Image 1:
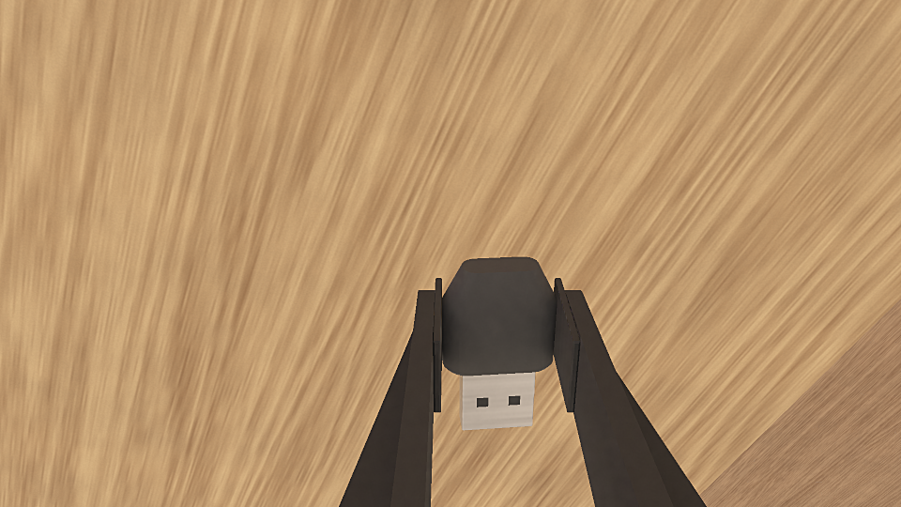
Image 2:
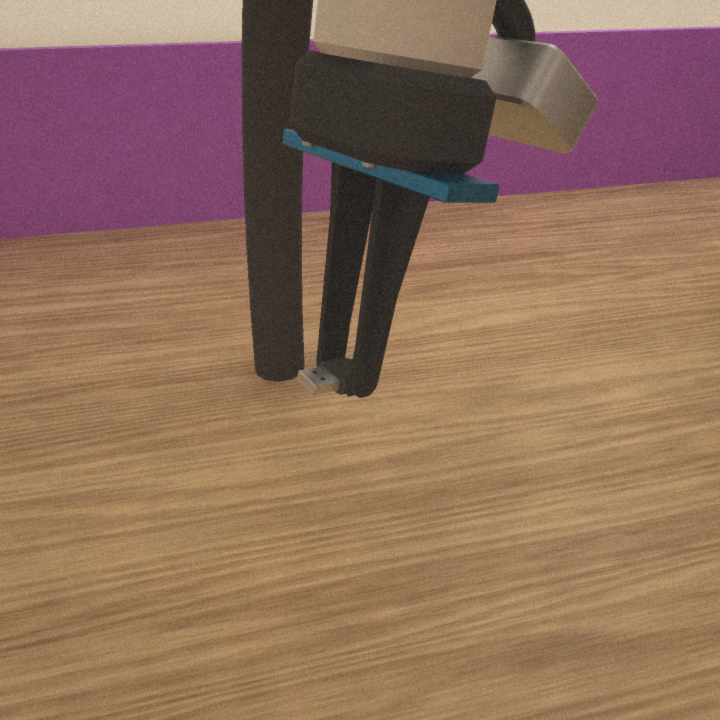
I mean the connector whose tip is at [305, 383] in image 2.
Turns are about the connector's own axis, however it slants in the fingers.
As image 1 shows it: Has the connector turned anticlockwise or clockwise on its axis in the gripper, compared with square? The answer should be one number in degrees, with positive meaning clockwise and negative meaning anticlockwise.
-5.5
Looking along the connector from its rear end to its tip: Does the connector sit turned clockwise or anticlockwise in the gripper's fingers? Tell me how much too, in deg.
Anticlockwise, 5.5 deg
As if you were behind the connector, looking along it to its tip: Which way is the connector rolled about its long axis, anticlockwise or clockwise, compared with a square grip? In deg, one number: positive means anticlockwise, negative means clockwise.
5.5
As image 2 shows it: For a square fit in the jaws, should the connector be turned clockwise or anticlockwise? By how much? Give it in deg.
Anticlockwise, 5.5 deg
